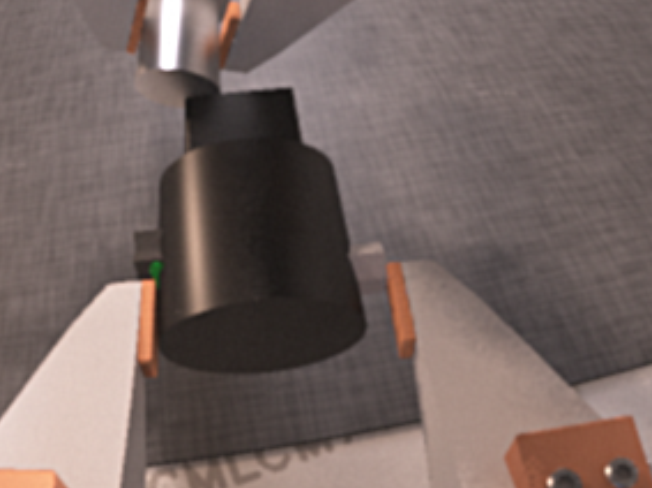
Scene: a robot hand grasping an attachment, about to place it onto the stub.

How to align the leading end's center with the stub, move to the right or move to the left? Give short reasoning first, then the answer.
Leading end at [240, 117], stub at [177, 88]
Gap along the axis ≈ 0.4 mm
Pushed straight on, it lands at [240, 115]
Its miss has a component of 62.8 px to the right
Scale that way ≈ 4.67 px/mm
Offset = 62.8 / 4.67 = 13.4 mm
So: Left
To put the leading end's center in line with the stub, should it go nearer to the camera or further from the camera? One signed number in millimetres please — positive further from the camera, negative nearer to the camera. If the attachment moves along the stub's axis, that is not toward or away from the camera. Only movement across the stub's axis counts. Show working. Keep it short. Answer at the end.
Leading end at [240, 117], stub at [177, 88]
Gap along the axis ≈ 0.4 mm
Pushed straight on, it lands at [240, 115]
Its miss has a component of 28.2 px further from the camera
Scale that way ≈ 3.61 px/mm
Offset = 28.2 / 3.61 = 7.8 mm
So: -7.8
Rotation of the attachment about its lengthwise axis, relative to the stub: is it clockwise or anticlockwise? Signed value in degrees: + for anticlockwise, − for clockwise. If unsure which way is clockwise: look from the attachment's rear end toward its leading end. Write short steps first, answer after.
Across its leading end, its midline runs from [187, 122] to [294, 112]
Matched to the stub, that would run from [188, 108] to [291, 125]
So it's rolled about 19° anticlockwise
So: 19
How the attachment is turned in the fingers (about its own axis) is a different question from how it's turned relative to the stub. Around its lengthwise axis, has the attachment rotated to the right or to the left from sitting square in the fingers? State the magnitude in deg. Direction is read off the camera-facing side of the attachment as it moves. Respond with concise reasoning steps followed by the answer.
Across its leading end, its midline runs from [187, 122] to [294, 112]
Square in the fingers, that would run from [187, 122] to [294, 112]
So it's rolled about 0°
So: 0 deg
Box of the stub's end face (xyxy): [134, 68, 220, 108]
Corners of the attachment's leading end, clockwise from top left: [183, 96], [293, 85], [294, 137], [191, 147]
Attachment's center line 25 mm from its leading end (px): [249, 201]
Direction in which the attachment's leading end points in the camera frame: [-0.10, -0.73, 0.68]
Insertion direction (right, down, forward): [-0.08, -0.72, 0.68]
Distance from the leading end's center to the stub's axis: 15.6 mm
